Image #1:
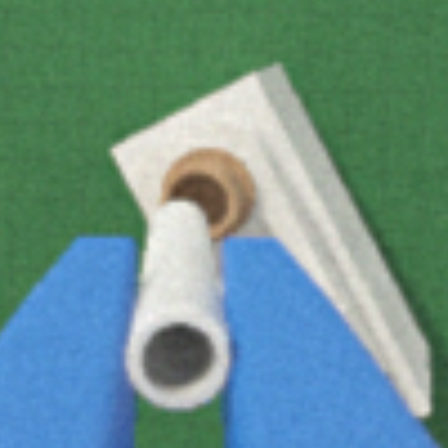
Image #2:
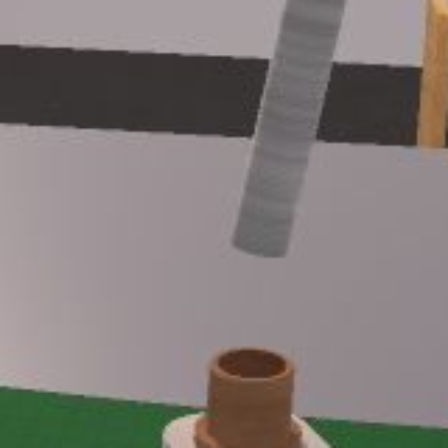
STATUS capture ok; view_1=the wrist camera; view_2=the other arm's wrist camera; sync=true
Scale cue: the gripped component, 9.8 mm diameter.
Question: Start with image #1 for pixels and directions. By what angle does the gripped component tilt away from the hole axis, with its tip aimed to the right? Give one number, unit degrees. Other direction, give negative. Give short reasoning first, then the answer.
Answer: Tip at (179, 228)
50 mm back along its center line: (179, 268)
If it were straight, that would be at (120, 283)
The difference has a component of 57.4 px to the right
At about 7.05 px/mm, that's 57.4 / 7.05 = 8.1 mm
Its tail end leans asin(8.1 / 50) = 9° that way, so its tip points to the left
Final answer: -9
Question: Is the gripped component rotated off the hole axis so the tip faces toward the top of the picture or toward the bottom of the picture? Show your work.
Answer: Tip at (179, 228)
50 mm back along its center line: (179, 268)
If it were straight, that would be at (120, 283)
The difference has a component of 16.1 px toward the top of the picture
At about 7.05 px/mm, that's 16.1 / 7.05 = 2.3 mm
Its tail end leans asin(2.3 / 50) = 3° that way, so its tip points toward the bottom of the picture
Final answer: down
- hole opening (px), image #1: (197, 203)
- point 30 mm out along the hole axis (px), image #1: (171, 228)
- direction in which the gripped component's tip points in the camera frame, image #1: [0.00, -0.08, 1.00]
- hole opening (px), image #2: (252, 363)
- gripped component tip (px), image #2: (258, 246)
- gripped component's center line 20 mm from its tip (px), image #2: (285, 132)
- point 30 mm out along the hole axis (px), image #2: (261, 198)
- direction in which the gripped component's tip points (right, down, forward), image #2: [-0.20, 0.96, 0.21]
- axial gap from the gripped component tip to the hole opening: 22.0 mm
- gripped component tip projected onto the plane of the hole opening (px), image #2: (251, 367)
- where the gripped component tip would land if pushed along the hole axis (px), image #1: (198, 211)
